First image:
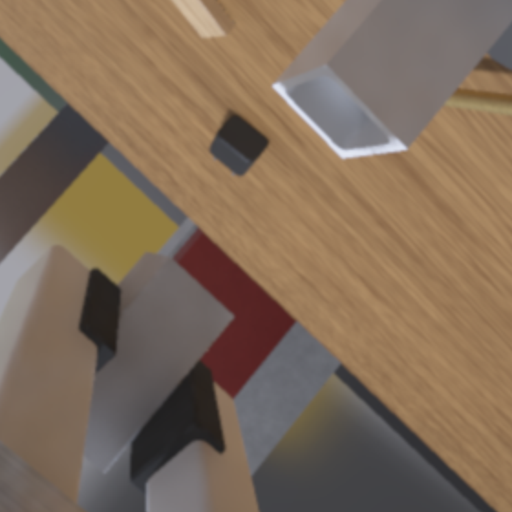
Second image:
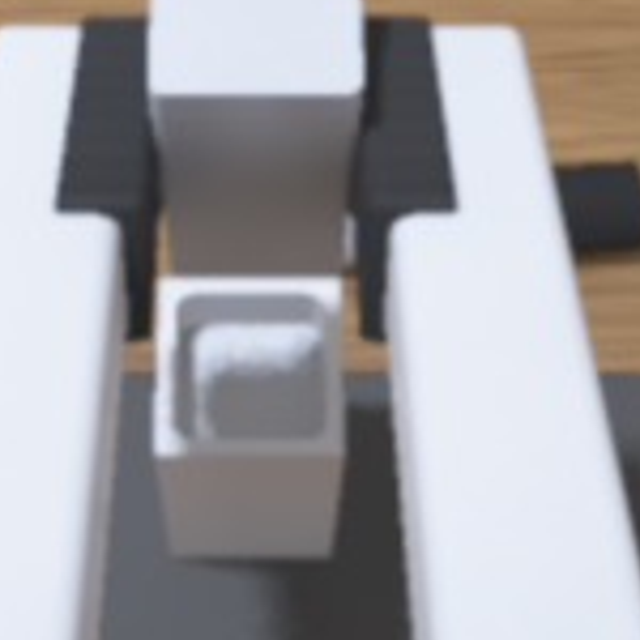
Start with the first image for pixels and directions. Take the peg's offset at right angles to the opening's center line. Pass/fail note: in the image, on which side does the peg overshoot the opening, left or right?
Left
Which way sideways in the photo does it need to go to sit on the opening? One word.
right
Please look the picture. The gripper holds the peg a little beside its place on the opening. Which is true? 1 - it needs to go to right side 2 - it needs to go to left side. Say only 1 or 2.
1
